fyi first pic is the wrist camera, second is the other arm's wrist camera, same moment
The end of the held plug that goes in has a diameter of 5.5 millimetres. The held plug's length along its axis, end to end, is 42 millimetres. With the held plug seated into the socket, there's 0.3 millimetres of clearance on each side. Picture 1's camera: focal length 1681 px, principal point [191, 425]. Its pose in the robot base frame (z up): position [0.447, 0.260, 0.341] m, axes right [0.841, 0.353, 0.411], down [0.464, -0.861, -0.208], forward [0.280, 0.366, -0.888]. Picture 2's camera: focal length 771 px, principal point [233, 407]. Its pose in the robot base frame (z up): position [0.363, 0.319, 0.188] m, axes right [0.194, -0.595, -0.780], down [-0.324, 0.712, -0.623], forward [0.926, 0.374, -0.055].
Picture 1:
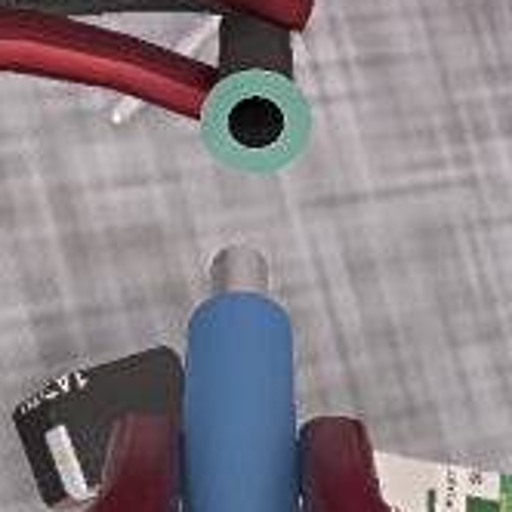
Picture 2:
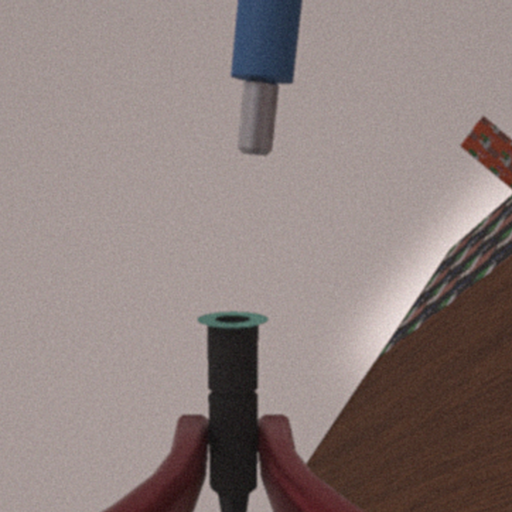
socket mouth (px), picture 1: [255, 122]
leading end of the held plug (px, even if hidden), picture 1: [239, 264]
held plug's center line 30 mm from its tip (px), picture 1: [239, 473]
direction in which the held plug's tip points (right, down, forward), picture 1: [0.02, -0.65, 0.76]
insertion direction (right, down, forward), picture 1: [0.03, -0.55, 0.83]
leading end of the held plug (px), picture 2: [254, 154]
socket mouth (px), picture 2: [232, 319]
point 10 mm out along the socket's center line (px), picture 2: [232, 259]
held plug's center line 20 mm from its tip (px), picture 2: [268, 14]
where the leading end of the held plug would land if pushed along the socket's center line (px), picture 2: [253, 319]
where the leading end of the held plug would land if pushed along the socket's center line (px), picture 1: [240, 149]
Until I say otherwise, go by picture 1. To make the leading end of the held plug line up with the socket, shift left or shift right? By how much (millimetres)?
right, 2 mm
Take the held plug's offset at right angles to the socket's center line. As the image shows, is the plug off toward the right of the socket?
No
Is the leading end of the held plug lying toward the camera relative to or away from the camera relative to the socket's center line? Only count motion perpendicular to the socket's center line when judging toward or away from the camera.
away
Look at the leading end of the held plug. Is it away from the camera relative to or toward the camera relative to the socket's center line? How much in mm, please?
away, 3 mm
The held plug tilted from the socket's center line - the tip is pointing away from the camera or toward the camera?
toward
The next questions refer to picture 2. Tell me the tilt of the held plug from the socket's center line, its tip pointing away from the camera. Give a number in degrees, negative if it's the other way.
-3.0
